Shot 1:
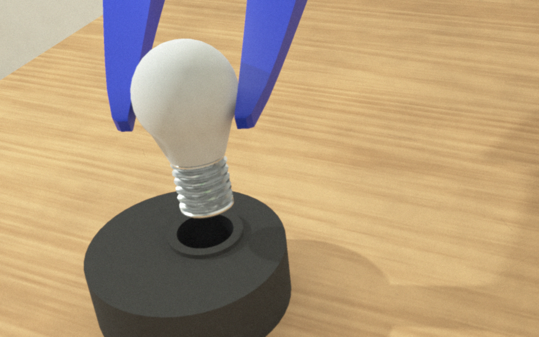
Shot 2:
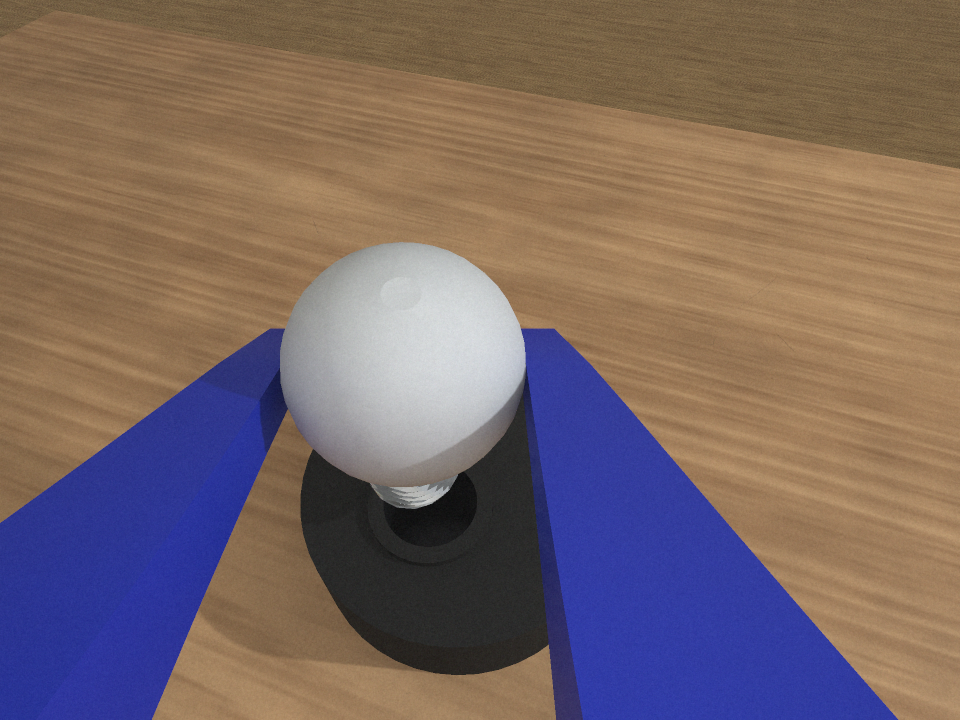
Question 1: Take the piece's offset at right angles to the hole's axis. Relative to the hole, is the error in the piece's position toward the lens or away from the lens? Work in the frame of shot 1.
Toward the lens

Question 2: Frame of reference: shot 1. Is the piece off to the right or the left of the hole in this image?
The right

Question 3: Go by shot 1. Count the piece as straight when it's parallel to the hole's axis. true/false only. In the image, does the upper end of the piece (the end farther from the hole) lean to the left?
true

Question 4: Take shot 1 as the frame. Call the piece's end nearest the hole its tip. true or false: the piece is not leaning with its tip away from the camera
true

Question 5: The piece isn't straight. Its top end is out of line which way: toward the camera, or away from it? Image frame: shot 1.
away

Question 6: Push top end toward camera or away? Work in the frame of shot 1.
toward
